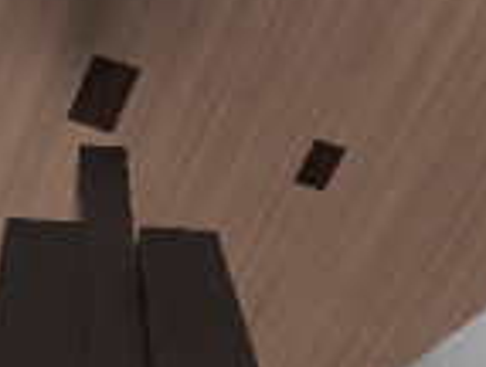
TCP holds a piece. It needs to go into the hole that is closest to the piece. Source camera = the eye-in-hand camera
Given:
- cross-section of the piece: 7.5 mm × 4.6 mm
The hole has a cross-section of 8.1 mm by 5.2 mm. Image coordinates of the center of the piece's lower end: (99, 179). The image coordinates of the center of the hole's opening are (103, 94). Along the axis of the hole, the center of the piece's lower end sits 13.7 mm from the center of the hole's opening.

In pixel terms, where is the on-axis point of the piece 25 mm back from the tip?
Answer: (106, 330)
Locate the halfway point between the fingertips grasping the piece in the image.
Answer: (104, 284)
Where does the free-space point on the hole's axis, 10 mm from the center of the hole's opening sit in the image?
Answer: (106, 140)
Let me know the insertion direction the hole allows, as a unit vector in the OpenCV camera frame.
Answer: [0.07, -0.51, 0.86]
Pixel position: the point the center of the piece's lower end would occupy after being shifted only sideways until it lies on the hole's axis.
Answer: (107, 159)
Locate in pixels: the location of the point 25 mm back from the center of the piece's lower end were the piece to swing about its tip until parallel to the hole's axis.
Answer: (106, 330)
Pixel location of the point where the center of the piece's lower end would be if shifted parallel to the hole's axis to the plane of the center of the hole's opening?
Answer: (95, 113)
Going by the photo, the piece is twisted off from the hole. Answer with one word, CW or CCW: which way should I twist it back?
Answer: CW
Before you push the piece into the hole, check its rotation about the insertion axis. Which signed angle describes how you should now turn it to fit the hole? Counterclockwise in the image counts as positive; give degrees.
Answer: -16°
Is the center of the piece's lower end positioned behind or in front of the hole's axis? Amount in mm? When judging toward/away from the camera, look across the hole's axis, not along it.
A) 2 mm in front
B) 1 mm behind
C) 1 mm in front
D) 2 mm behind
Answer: D
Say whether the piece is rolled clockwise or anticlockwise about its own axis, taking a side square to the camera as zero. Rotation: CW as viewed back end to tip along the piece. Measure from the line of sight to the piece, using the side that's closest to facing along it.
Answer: Clockwise
